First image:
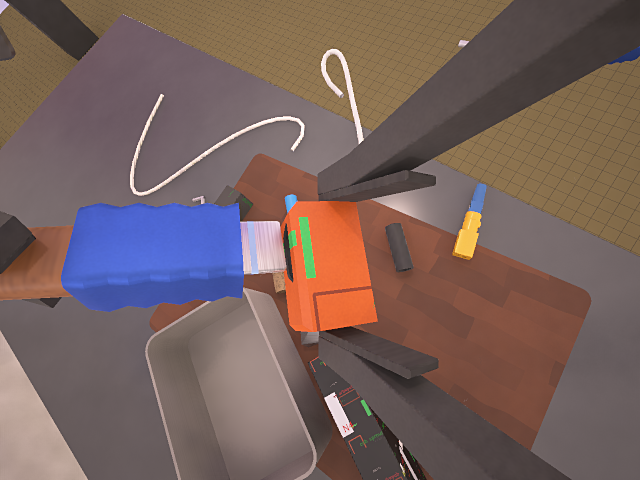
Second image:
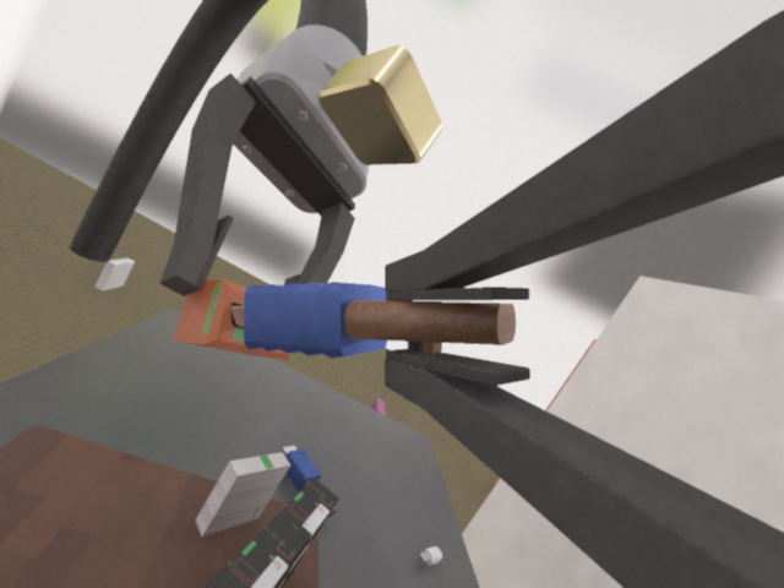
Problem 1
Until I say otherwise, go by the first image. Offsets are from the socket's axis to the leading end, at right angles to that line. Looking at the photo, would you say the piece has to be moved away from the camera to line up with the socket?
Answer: Yes

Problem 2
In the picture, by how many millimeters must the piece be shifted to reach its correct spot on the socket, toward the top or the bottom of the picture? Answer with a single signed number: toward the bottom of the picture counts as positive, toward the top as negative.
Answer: +1.7 mm

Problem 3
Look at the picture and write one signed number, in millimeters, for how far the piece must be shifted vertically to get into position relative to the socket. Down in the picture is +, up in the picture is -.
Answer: +1.7 mm
